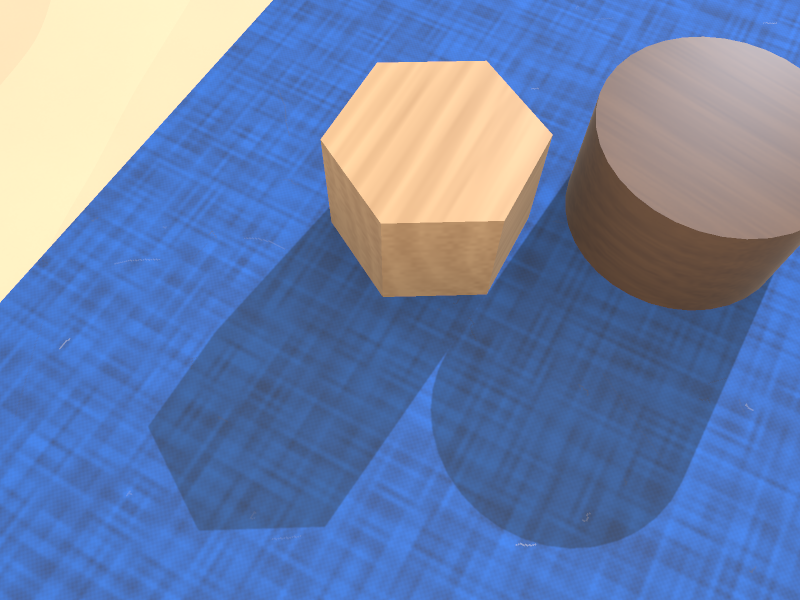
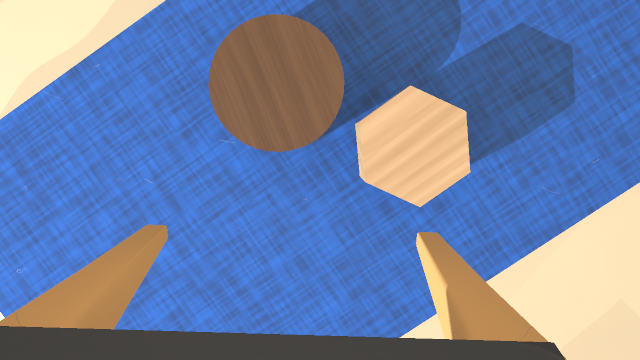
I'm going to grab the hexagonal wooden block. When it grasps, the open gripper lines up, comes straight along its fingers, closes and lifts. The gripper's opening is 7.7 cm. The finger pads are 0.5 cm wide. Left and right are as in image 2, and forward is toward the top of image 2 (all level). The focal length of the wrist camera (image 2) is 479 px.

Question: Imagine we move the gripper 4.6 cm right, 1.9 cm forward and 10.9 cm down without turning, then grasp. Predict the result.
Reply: It's held firmly, and lifts cleanly.

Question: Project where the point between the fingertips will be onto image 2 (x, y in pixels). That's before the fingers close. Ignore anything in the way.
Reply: [392, 160]

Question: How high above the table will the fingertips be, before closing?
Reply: 1.6 cm

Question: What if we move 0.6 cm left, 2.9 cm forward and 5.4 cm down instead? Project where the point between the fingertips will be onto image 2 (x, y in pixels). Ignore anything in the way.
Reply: [285, 140]

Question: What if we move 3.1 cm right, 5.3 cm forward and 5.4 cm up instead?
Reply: [437, 12]

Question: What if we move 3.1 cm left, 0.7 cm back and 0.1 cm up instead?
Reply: [192, 257]

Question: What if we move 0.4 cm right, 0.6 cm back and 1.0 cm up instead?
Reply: [304, 262]
